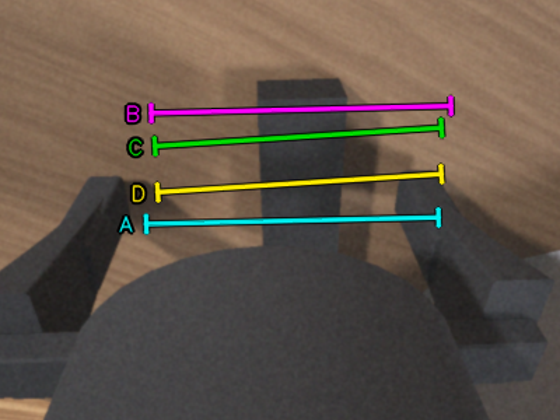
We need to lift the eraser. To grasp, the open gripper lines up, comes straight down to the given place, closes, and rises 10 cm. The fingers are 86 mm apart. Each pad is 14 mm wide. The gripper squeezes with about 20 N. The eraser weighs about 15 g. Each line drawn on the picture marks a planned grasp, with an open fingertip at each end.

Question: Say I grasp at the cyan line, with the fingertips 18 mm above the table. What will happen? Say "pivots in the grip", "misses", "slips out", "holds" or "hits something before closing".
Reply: misses
